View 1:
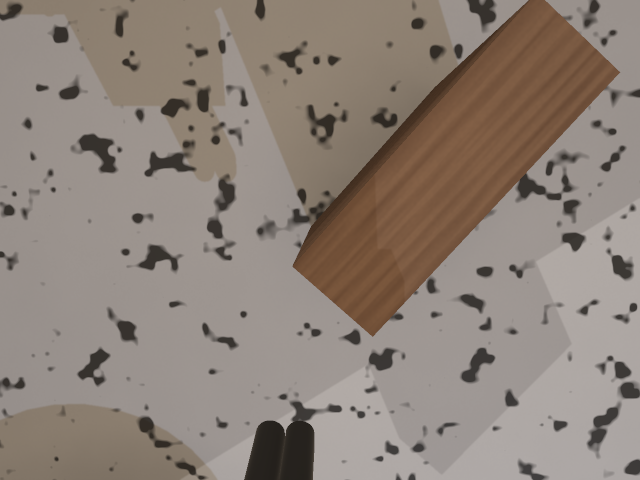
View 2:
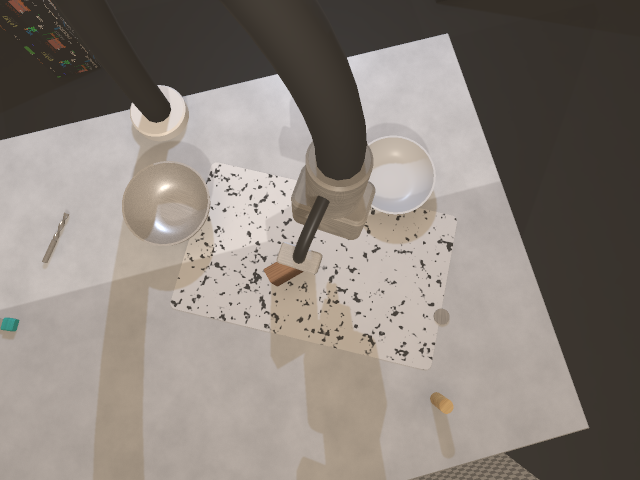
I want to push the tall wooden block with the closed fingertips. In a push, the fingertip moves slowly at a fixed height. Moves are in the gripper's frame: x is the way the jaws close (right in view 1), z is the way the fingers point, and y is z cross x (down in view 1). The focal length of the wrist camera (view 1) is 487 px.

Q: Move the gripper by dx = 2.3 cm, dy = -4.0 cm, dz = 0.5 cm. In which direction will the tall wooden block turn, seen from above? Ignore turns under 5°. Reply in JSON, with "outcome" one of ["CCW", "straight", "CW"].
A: {"outcome": "straight"}

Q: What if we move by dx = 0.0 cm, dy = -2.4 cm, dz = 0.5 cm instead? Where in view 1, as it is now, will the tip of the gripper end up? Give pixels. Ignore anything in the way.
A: (286, 340)
